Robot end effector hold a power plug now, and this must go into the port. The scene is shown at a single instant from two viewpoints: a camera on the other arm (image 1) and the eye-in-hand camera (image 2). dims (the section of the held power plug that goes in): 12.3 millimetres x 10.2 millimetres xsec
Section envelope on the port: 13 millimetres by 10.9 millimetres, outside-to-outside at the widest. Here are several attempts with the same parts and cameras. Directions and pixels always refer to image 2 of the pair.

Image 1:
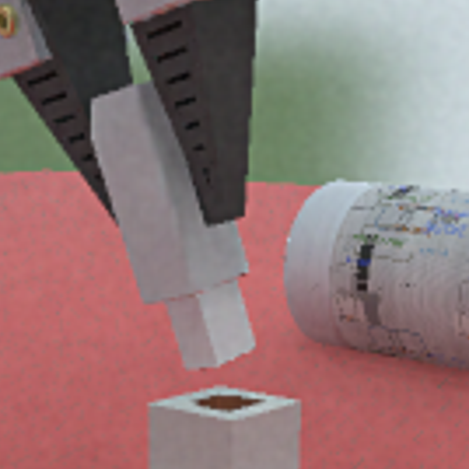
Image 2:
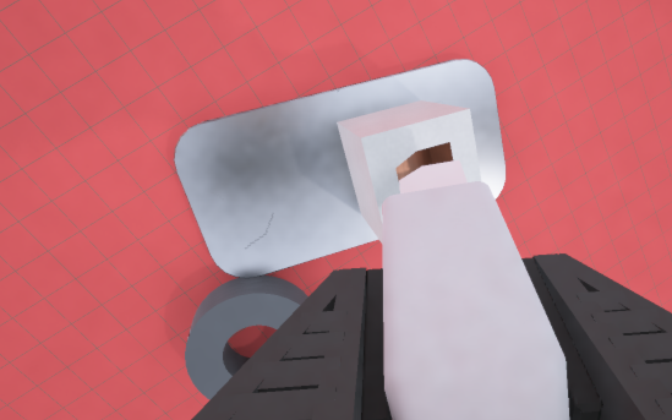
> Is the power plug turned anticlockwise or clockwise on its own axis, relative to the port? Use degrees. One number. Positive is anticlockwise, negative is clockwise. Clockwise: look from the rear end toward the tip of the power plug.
-2
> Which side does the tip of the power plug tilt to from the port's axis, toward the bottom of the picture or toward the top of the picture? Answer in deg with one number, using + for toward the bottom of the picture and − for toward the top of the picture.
-13
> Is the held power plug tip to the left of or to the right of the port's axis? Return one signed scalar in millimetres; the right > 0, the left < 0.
-1.9
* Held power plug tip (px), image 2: (432, 198)
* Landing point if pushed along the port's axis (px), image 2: (419, 187)
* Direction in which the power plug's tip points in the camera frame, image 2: [-0.05, -0.53, 0.85]
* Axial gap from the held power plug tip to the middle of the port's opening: 8.1 mm

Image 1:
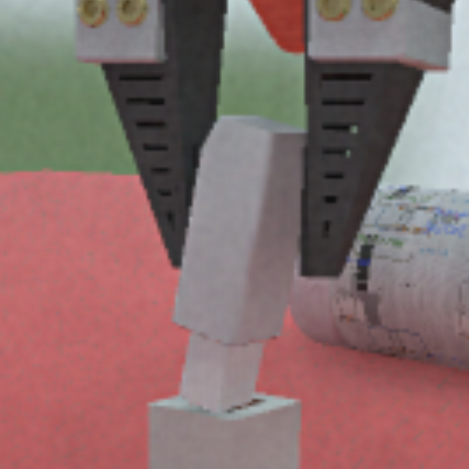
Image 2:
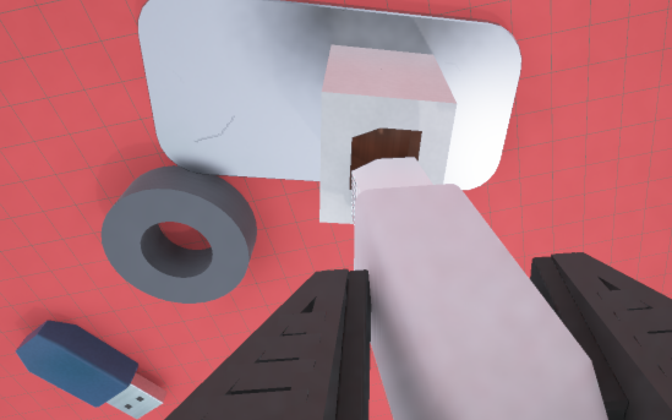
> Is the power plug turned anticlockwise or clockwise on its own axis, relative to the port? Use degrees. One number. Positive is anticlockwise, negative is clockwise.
+2
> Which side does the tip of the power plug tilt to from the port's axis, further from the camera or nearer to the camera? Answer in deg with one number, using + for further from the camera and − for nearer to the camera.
-2
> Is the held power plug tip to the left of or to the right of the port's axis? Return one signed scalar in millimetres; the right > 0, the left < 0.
-0.7
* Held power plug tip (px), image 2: (381, 192)
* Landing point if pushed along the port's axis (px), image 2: (381, 189)
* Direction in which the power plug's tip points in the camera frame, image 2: [-0.27, -0.57, 0.78]
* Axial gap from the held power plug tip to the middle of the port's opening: 1.2 mm

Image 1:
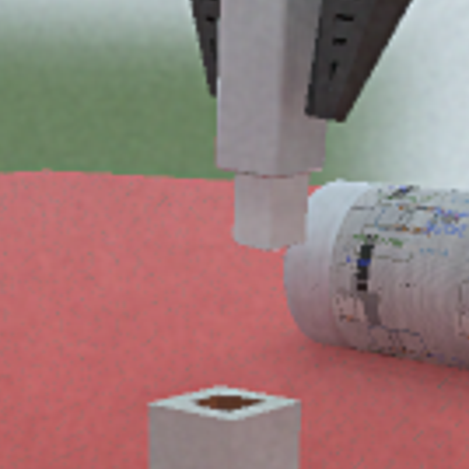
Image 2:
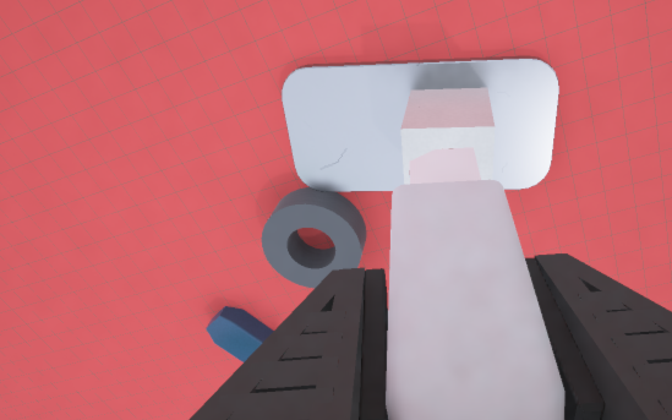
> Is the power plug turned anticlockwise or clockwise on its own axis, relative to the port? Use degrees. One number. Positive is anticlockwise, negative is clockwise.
0
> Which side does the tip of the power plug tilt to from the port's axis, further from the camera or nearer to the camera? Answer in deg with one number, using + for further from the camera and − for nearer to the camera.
-5
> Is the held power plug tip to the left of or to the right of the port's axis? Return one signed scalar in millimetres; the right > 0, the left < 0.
-1.2
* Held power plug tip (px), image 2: (441, 181)
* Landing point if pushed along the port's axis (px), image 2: (444, 120)
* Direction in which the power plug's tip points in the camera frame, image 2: [-0.01, -0.63, 0.78]
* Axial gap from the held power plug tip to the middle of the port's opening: 30.1 mm

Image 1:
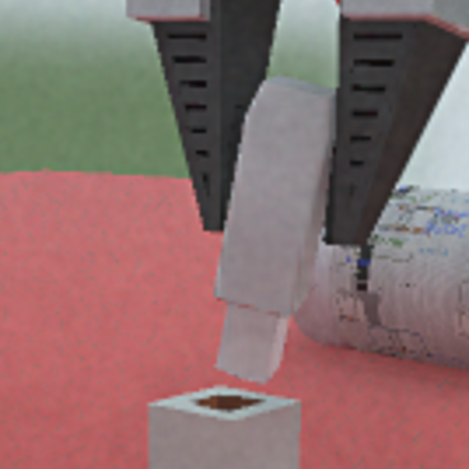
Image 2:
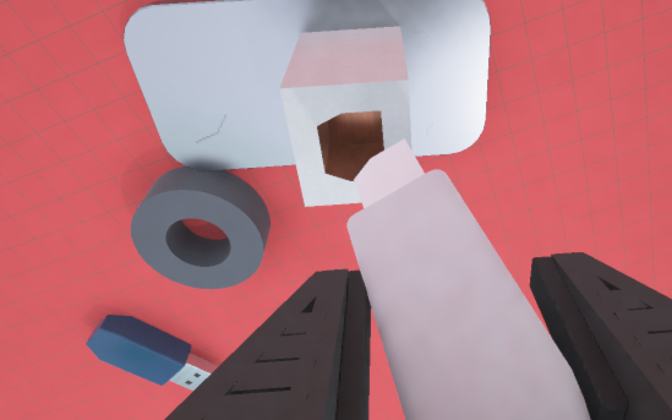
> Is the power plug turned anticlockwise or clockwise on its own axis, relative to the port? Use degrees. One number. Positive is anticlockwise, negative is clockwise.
+23
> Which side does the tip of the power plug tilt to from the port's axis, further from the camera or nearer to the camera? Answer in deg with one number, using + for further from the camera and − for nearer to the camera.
0
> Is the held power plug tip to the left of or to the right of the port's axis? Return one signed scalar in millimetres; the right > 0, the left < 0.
+6.8
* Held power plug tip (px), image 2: (392, 182)
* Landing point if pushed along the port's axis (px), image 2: (391, 158)
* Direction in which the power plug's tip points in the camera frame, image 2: [-0.27, -0.62, 0.74]
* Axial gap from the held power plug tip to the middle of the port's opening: 7.9 mm

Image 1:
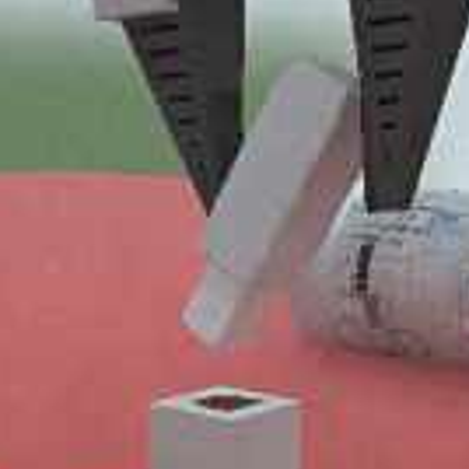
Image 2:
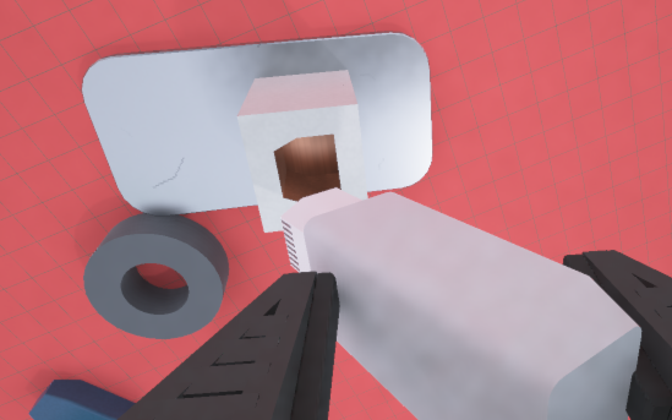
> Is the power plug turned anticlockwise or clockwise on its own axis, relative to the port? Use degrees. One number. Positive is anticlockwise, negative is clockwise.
0
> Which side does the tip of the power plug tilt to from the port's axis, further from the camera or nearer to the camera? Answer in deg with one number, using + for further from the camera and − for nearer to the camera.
+9
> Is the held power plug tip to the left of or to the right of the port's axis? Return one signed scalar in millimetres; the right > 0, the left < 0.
+1.0
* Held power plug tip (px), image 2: (313, 231)
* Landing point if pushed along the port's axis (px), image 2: (313, 195)
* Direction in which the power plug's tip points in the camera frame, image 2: [-0.59, -0.33, 0.74]
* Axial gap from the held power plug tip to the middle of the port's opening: 14.3 mm

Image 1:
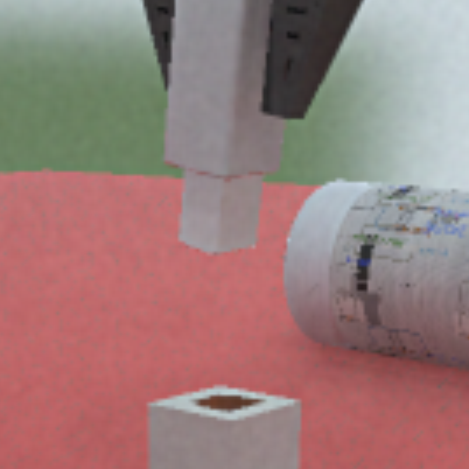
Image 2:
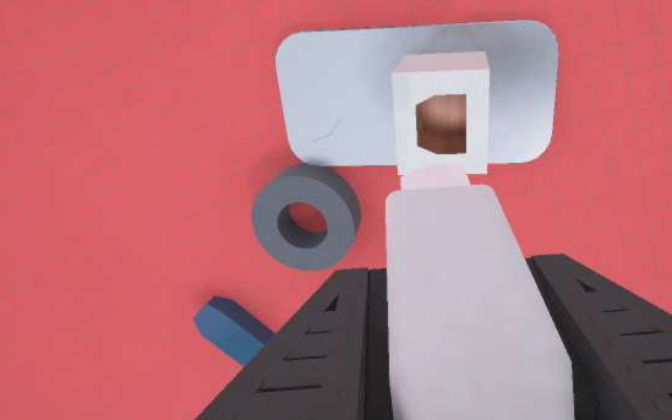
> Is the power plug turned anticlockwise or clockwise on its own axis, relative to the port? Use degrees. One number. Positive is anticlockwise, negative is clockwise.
0
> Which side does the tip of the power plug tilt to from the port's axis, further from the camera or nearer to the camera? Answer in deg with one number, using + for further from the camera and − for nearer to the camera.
-3
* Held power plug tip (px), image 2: (431, 198)
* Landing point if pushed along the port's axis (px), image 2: (440, 145)
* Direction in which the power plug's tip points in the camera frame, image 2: [-0.05, -0.53, 0.85]
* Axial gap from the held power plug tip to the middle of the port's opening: 30.8 mm
